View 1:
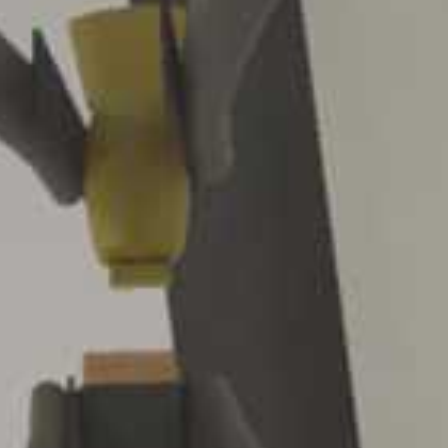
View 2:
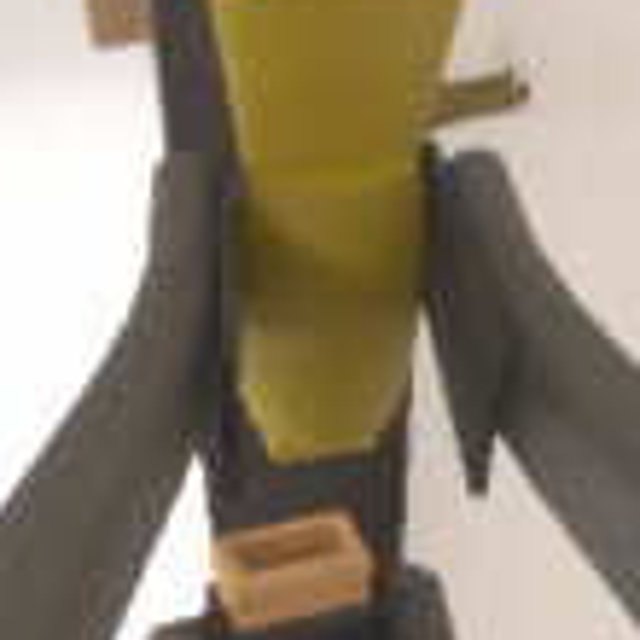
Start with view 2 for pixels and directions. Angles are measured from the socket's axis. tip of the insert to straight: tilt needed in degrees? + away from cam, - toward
-7°

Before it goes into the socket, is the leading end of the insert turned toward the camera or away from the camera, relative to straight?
away

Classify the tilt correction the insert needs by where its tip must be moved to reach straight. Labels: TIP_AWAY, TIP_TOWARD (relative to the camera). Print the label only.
TIP_TOWARD

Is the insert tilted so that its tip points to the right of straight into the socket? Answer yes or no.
no

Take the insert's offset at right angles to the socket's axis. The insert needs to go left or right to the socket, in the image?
Left

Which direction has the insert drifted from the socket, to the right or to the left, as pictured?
It has drifted to the right.

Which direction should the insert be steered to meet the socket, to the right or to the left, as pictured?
It should be steered to the left.

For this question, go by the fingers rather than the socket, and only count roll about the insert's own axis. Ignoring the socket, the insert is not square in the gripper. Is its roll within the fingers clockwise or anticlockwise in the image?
Anticlockwise
